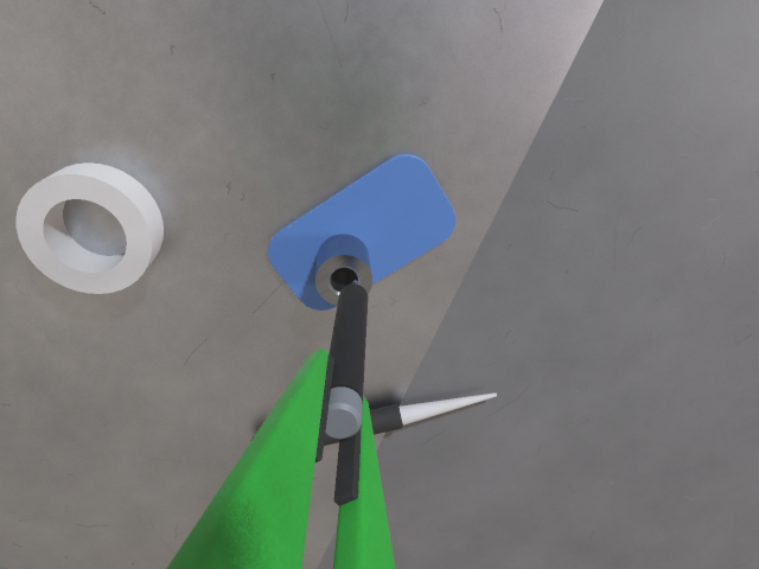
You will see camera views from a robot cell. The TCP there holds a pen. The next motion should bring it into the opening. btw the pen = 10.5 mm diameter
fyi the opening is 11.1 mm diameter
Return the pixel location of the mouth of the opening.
(344, 281)
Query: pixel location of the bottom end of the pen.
(355, 281)
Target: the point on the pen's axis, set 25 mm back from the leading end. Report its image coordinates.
(352, 309)
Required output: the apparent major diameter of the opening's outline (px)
28
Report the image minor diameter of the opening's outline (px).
25
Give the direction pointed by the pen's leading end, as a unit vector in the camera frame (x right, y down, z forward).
[0.00, -0.41, 0.91]
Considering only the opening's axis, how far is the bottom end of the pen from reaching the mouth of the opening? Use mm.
6 mm
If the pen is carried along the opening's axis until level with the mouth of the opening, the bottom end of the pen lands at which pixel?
(354, 274)
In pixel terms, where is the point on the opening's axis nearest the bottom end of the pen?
(344, 288)
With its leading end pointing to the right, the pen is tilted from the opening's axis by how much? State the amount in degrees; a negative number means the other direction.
4
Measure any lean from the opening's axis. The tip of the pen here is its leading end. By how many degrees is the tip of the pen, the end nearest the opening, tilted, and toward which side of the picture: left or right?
4° to the right
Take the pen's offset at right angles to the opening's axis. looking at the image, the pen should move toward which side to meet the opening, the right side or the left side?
the left side
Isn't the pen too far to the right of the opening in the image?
Yes
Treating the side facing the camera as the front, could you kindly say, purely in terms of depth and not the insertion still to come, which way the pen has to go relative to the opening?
Toward the back
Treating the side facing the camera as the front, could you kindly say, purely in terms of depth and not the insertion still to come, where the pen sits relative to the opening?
In front of it
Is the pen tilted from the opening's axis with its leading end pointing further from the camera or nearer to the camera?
Further
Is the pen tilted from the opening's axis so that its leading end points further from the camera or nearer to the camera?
Further
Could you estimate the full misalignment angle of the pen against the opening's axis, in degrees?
6
